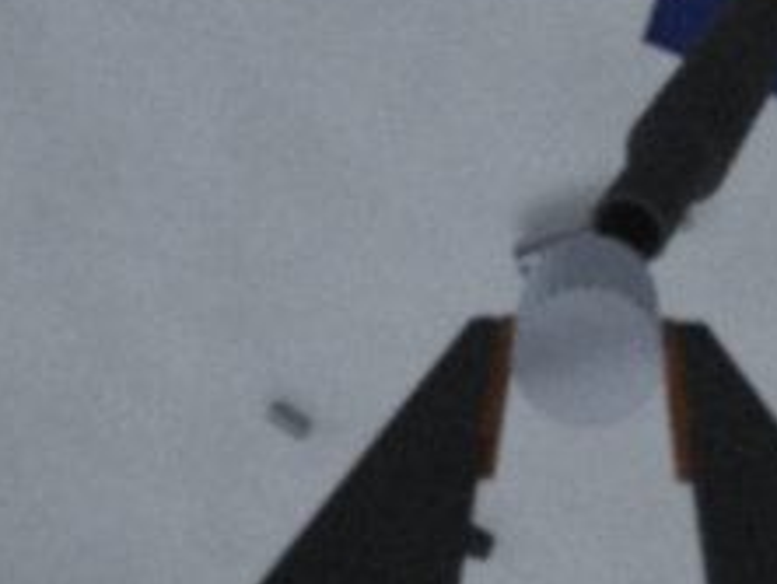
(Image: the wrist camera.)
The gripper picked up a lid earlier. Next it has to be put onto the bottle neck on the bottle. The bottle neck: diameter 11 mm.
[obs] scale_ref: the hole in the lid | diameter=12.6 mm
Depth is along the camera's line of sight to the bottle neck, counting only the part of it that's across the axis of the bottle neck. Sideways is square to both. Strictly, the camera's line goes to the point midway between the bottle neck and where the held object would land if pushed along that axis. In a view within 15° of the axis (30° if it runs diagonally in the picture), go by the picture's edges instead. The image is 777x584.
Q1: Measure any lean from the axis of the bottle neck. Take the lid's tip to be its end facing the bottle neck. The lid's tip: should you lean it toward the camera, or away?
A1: toward
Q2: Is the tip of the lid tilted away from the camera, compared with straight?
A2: Yes
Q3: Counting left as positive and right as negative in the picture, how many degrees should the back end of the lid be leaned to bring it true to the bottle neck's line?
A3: 11°
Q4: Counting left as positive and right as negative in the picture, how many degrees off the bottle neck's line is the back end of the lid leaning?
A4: -11°
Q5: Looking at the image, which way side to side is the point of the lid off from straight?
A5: Left
